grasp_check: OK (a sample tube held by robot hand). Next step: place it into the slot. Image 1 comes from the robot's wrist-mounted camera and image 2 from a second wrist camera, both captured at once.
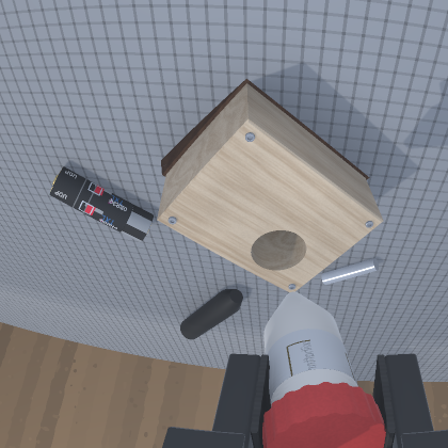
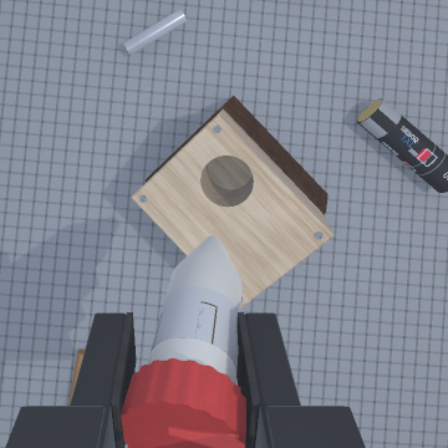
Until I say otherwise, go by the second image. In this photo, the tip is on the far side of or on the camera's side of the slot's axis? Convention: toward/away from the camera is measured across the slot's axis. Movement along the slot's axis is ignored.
Far side

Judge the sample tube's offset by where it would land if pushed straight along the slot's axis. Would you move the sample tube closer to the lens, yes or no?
Yes

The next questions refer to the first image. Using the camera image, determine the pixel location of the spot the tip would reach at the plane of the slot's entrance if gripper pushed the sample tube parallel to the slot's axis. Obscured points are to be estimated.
(282, 227)

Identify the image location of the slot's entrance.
(278, 251)

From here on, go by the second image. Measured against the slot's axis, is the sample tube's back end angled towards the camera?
No

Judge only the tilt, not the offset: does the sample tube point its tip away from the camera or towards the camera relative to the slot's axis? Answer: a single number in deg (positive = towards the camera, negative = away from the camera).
+17

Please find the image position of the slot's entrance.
(226, 181)

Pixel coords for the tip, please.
(213, 241)

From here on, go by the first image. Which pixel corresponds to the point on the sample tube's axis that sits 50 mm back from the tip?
(311, 383)

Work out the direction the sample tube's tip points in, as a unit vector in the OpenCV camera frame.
[-0.17, -0.31, 0.94]

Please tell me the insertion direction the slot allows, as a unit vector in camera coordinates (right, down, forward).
[-0.17, -0.58, 0.80]

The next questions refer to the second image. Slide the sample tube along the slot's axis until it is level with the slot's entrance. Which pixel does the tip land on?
(221, 209)

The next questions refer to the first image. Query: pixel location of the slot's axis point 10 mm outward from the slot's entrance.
(280, 265)

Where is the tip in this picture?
(293, 298)

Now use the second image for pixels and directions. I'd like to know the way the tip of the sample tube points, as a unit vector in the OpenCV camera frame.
[0.17, -0.45, 0.88]

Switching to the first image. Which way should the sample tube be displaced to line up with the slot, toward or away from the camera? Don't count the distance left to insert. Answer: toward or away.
away
